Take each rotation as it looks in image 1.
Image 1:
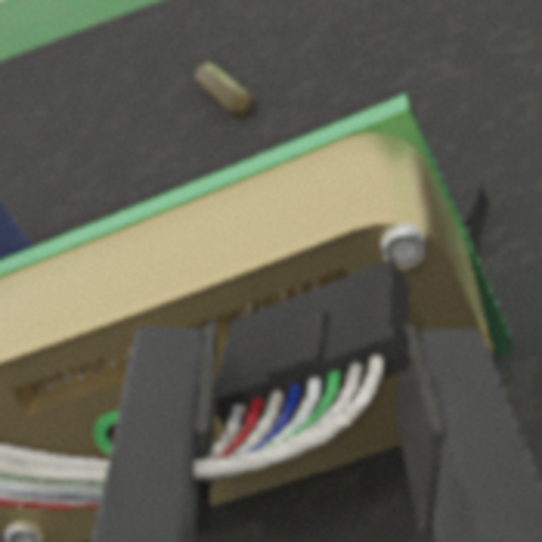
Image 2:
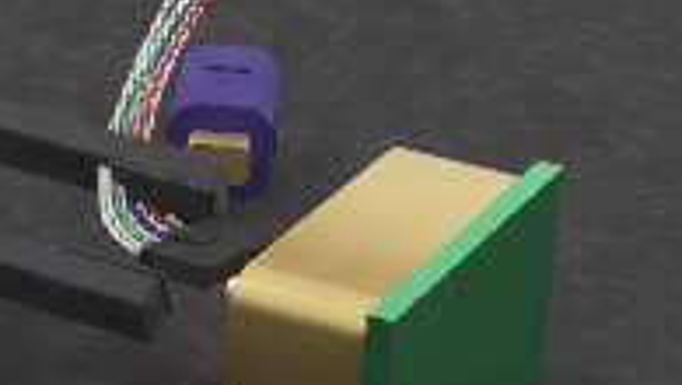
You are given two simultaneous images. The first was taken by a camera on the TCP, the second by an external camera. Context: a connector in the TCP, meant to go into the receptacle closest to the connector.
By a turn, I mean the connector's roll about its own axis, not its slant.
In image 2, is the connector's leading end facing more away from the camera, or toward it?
Toward

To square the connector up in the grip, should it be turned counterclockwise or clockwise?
Clockwise
